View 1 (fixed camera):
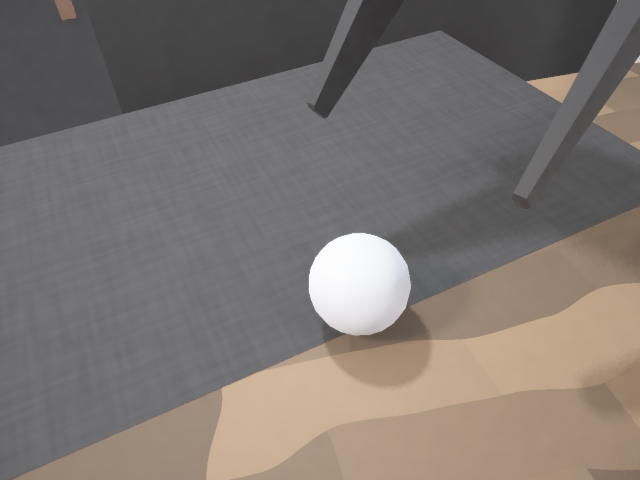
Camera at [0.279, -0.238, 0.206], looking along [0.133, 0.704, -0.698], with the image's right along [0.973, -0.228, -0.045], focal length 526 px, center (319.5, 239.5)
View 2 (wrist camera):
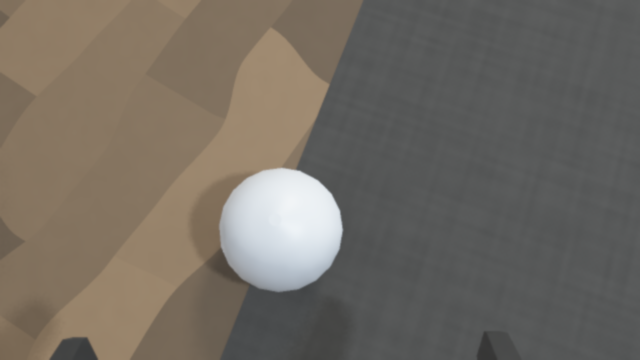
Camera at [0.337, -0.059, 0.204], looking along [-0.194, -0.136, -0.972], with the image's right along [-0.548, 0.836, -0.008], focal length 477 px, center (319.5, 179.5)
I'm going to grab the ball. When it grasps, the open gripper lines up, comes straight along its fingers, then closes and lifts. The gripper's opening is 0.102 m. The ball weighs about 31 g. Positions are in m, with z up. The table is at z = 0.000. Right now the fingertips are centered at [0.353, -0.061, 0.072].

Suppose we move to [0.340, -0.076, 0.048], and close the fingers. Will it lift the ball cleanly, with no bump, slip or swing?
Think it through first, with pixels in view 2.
Open fingertips: [116, 276] and [433, 272]
Their height above the table: 0.048 m
Way in: clear.
Between the pads: nothing. They close 0.007 m short of it.
Answer: No.

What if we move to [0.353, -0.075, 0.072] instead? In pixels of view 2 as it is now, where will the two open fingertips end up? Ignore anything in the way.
[51, 318] and [434, 313]

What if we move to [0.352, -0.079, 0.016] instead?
[127, 302] and [393, 298]

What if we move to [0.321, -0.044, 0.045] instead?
[234, 283] and [546, 278]

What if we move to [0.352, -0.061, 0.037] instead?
[145, 333] and [448, 329]

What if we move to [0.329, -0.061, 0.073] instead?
[148, 270] and [525, 264]

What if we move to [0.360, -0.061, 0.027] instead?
[141, 351] and [431, 347]
